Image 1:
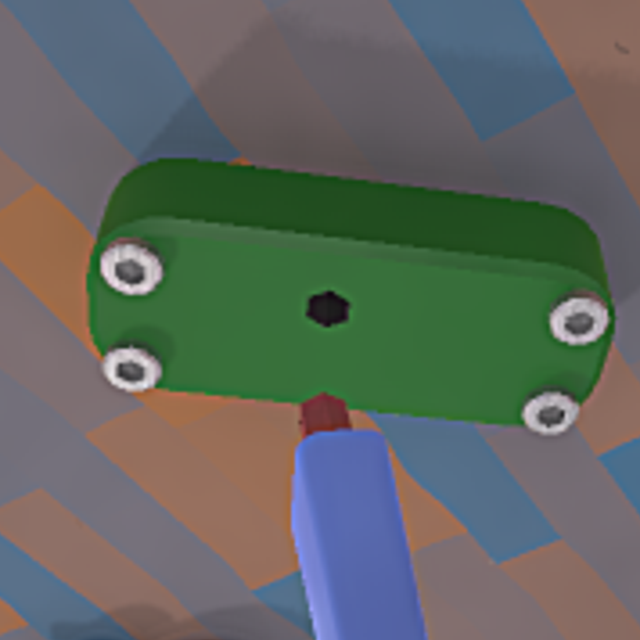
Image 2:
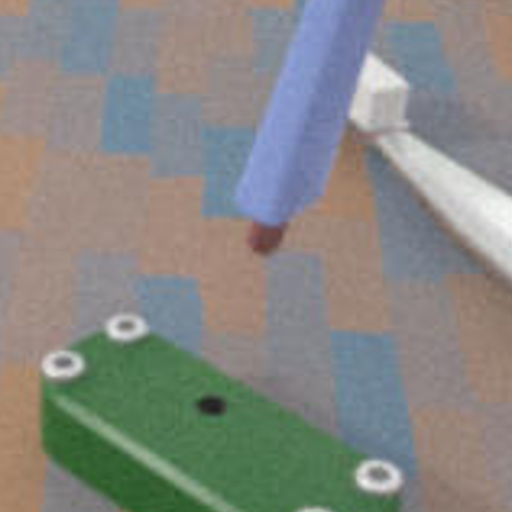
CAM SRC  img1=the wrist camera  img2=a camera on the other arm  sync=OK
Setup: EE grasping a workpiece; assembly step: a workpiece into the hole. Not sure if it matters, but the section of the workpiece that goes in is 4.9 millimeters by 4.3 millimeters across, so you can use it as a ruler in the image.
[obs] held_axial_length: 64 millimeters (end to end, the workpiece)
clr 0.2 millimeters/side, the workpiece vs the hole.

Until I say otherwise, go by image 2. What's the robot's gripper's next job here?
Swing the workpiece's back end 9 degrees to the left and 7 degrees away from the viewer, pivoting on its tip. Roll it 2 degrees clockwise, as seen from its back end. Move the workpiece 4.6 mm to the left and 6.8 mm toward the viewer. Then push it straight in.
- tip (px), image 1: (321,410)
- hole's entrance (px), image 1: (328,309)
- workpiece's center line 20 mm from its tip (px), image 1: (357,576)
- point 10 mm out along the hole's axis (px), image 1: (324,366)
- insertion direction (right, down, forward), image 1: [-0.02, -0.66, 0.75]
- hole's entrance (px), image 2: (211,405)
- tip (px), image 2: (262,246)
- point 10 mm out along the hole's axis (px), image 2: (217,355)
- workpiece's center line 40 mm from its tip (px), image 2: (343,10)
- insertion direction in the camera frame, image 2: [0.01, 0.77, 0.64]
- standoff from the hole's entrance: 25.9 mm
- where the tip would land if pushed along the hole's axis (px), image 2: (244,382)
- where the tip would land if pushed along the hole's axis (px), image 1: (333,251)
